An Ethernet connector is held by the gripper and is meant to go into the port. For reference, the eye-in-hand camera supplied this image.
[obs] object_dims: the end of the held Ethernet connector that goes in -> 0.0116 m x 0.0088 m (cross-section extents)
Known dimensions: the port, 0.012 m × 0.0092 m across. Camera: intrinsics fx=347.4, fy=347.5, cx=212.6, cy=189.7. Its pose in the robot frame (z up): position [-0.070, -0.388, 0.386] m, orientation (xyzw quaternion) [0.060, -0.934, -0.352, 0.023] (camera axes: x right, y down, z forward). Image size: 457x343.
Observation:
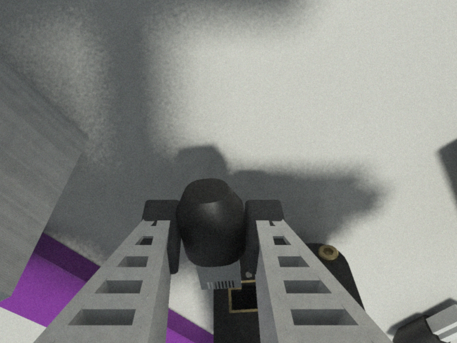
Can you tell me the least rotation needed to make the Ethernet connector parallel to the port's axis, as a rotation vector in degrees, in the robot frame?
[0, 0, 0]
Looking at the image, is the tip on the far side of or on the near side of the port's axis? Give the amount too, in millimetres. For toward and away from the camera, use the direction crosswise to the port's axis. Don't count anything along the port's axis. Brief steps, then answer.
Tip at x=221, y=279, port at x=251, y=298
Gap along the axis ≈ 7.3 mm
Pushed straight in, it lands at x=223, y=292
Its miss has a component of 8.9 px to the far side
Scale that way ≈ 2.91 px/mm
Offset = 8.9 / 2.91 = 3.1 mm
Final answer: far side, 3.1 mm
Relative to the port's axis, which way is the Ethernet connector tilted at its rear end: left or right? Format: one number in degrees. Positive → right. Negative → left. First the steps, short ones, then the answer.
Tip at x=221, y=279
30 mm back along its center line: x=209, y=207
If it were straight, that would be at x=208, y=206
The difference has a component of 0.2 px right
At about 4.18 px/mm, that's 0.2 / 4.18 = 0.0 mm
Its rear end leans asin(0.0 / 30) = 0° that way
Final answer: 0
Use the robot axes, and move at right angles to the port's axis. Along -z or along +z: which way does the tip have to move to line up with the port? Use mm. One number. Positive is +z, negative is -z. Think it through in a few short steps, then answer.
Move right ≈ 8.0 mm, along [-0.97, -0.24, -0.06]
Move to the far side ≈ -3.1 mm, along [0.06, 0.02, -1.00]
z: 8.0 × -0.06 + -3.1 × -1.0 = 2.6 mm
Final answer: 2.6
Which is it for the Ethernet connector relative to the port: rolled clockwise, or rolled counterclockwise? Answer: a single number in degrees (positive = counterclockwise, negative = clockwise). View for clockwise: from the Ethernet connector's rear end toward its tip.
0
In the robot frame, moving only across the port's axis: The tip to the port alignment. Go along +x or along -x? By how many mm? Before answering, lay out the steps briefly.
Move right ≈ 8.0 mm, along [-0.97, -0.24, -0.06]
Move to the far side ≈ -3.1 mm, along [0.06, 0.02, -1.00]
x: 8.0 × -0.97 + -3.1 × 0.06 = -7.9 mm
Final answer: -x, 7.9 mm
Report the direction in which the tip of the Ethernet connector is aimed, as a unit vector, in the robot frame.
[-0.24, 0.97, -0.01]
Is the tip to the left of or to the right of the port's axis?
left
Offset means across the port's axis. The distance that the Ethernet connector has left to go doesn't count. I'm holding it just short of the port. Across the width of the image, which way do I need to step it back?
To the right.
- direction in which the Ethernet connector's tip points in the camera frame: [0.11, 0.74, 0.66]
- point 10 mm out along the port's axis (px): x=249, y=279
